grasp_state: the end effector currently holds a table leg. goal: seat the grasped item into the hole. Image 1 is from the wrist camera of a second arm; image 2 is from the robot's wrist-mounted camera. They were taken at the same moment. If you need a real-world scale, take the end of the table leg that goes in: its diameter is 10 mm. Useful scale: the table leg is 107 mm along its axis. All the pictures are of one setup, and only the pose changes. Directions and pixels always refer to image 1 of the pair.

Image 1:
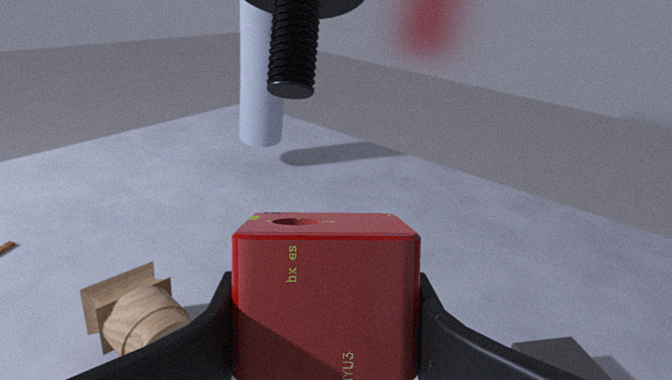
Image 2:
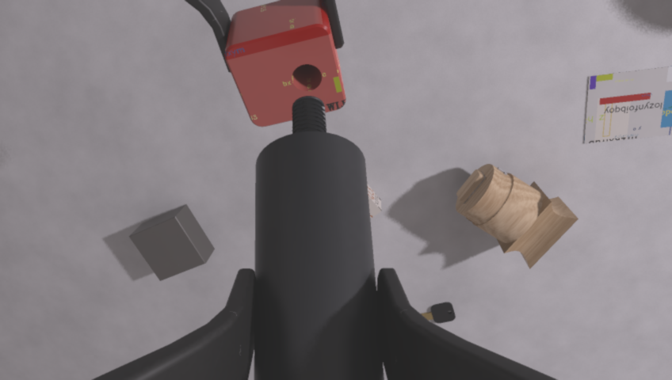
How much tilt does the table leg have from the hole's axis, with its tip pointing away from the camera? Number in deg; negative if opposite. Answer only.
-11

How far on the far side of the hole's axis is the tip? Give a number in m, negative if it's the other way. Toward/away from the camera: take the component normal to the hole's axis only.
-0.006
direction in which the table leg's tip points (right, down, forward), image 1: [-0.07, 0.99, -0.11]

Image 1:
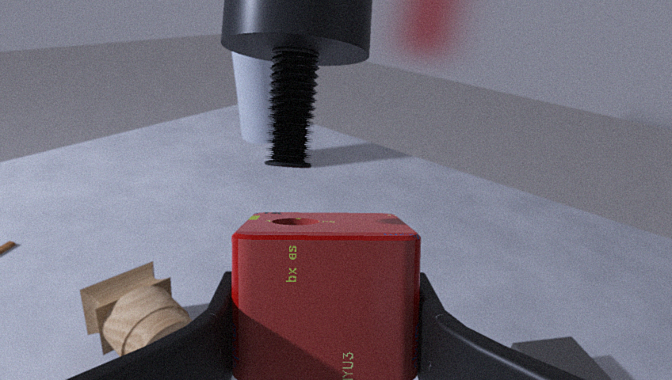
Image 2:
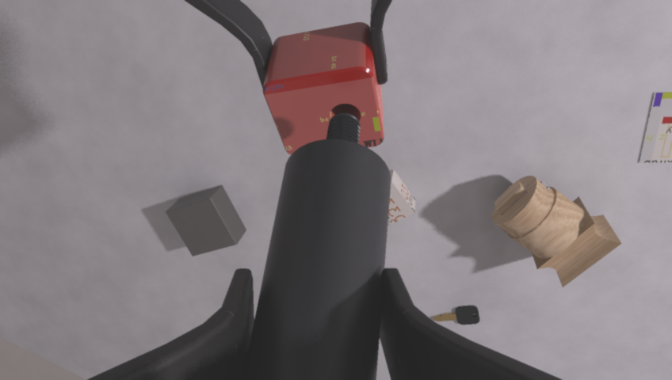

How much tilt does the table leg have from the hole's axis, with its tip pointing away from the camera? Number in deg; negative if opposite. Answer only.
+1

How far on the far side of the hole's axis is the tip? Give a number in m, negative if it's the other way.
-0.006
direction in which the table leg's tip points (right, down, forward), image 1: [-0.08, 0.99, 0.09]
